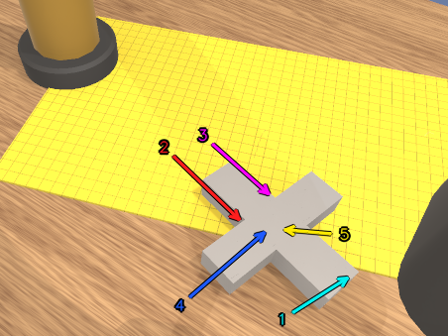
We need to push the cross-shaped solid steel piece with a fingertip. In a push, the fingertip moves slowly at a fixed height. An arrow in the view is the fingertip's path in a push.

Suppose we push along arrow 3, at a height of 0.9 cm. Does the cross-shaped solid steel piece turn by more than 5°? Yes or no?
No
